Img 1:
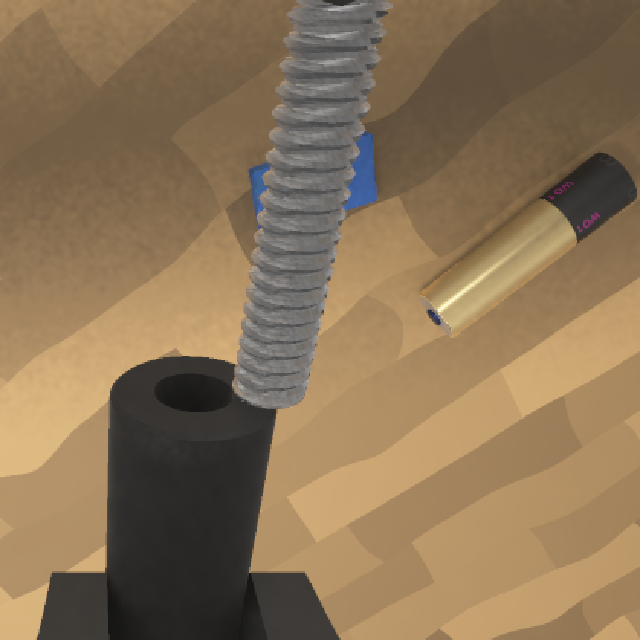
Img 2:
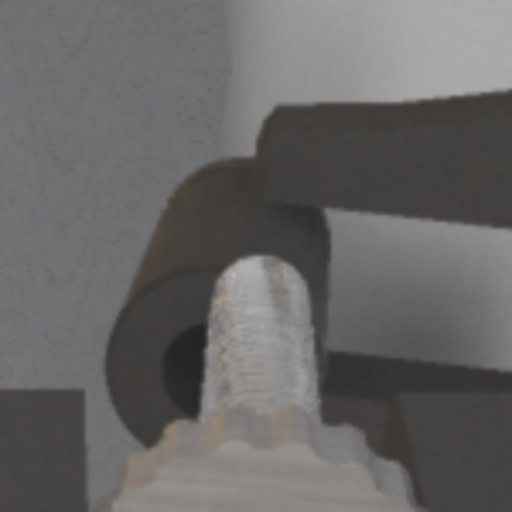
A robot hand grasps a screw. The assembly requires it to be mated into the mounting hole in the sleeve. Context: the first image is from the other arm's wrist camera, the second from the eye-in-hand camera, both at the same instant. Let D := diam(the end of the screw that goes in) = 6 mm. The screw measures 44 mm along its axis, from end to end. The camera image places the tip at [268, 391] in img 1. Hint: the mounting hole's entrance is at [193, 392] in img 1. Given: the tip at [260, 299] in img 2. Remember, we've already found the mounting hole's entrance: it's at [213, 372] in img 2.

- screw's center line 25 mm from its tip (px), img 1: [336, 22]
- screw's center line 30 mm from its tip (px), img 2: [260, 482]
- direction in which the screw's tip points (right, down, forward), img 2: [0.13, -0.29, 0.95]
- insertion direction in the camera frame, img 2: [0.17, -0.29, 0.94]
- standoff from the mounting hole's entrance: 0.14 cm
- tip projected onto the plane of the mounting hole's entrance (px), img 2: [261, 293]
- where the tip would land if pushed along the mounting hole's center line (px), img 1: [265, 407]

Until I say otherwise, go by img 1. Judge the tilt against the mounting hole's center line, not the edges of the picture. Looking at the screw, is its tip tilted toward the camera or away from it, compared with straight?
away

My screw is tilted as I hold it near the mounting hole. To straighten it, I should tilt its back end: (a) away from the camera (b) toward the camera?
a

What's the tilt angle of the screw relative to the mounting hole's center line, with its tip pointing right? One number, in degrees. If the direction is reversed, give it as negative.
-0.9

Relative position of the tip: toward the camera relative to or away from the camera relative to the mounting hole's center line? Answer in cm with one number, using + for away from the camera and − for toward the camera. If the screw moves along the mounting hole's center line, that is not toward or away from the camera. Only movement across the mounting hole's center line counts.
-0.13
